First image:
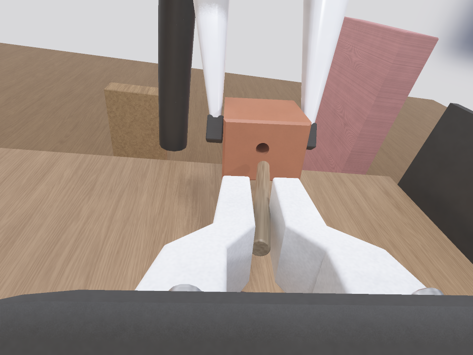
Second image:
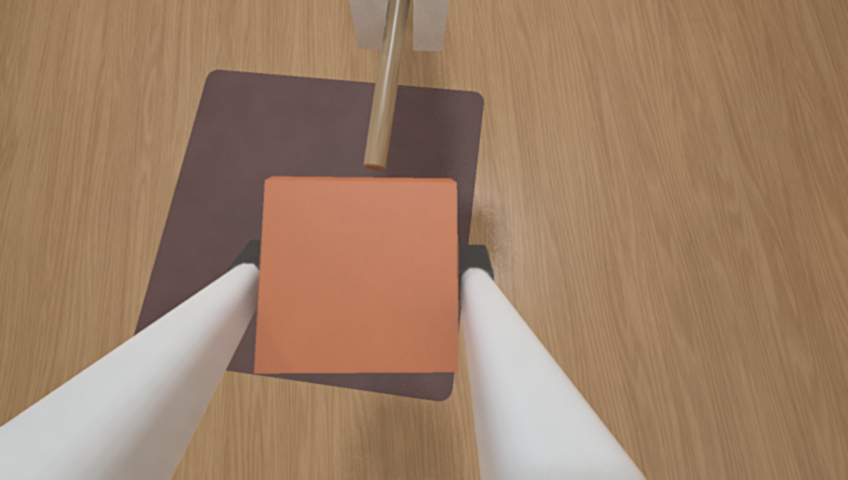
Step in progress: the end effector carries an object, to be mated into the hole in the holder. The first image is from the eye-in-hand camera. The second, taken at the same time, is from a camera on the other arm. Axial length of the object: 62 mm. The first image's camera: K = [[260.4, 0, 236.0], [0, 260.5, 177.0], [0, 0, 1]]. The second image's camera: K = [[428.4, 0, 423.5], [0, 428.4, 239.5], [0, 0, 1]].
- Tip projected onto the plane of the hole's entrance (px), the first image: (261, 158)
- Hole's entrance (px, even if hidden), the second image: (372, 192)
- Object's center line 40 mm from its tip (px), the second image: (394, 30)

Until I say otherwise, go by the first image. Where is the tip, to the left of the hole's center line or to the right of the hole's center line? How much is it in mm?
Left, 1.7 mm

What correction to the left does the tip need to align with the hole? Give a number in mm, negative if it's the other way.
-1.7
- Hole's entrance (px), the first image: (262, 149)
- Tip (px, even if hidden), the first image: (263, 166)

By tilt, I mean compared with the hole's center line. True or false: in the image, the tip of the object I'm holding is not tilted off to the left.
True

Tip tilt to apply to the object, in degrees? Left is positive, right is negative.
+6°

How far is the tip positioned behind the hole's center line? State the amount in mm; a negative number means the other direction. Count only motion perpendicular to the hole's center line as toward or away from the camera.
5.3

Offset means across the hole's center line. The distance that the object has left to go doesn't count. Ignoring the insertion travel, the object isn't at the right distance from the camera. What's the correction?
Bring it closer to the camera.
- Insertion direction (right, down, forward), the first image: [-0.02, -0.51, 0.86]
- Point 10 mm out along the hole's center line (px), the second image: (373, 156)

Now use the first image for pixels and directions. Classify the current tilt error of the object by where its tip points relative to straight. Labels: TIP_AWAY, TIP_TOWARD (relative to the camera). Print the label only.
TIP_AWAY

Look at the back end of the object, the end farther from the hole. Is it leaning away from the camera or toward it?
Toward it
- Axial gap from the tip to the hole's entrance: 8.4 mm
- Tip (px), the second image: (374, 168)
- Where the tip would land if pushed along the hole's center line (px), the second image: (373, 197)
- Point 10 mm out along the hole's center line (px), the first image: (264, 157)
